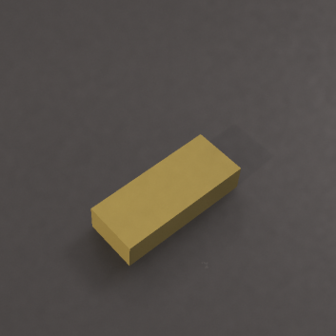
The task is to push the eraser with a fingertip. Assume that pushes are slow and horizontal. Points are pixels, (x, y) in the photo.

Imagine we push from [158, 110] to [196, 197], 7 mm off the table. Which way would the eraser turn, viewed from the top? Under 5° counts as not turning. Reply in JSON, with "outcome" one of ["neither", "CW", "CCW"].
{"outcome": "CW"}
